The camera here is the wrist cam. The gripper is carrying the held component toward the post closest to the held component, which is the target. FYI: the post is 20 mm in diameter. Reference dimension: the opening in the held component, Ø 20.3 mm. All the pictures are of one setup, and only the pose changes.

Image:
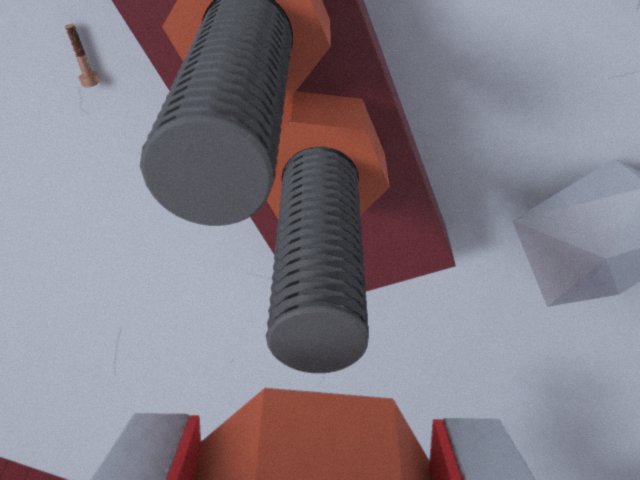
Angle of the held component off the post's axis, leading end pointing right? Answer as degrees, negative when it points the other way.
0

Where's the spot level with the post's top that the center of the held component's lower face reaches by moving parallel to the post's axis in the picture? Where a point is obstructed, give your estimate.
[317, 344]

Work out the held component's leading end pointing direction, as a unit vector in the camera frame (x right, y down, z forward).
[0.02, -0.65, 0.76]

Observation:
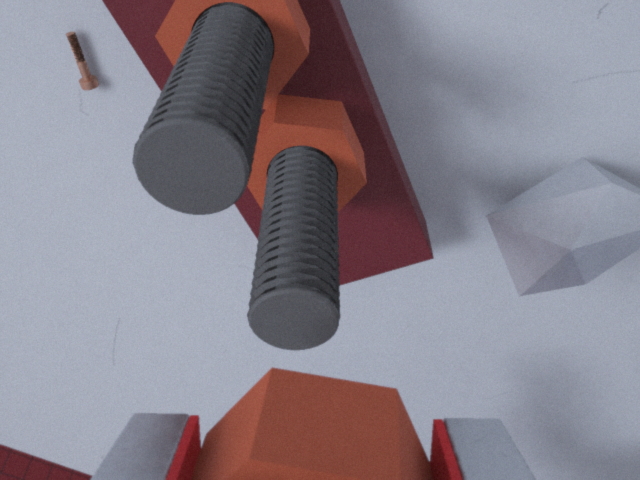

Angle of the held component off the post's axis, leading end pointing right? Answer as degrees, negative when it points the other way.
5

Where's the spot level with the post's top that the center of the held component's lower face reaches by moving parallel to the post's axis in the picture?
[321, 304]

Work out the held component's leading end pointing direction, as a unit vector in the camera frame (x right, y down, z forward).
[0.10, -0.46, 0.88]

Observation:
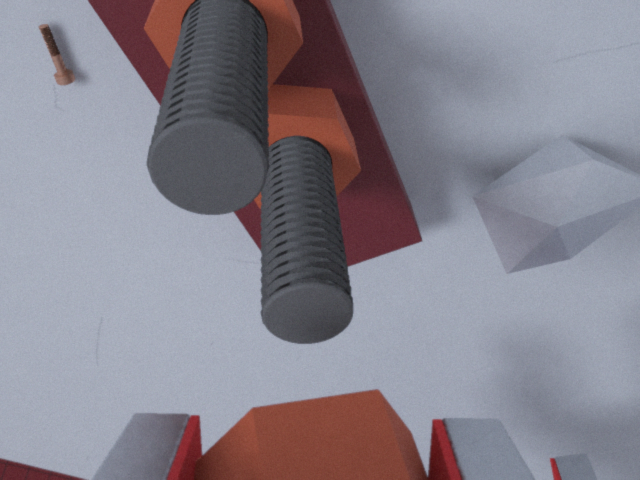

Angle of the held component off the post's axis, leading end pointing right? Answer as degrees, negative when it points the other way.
-9

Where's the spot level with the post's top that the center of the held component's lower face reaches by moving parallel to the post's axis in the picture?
[295, 299]

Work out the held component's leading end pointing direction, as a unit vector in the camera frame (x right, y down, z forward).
[-0.22, -0.70, 0.68]
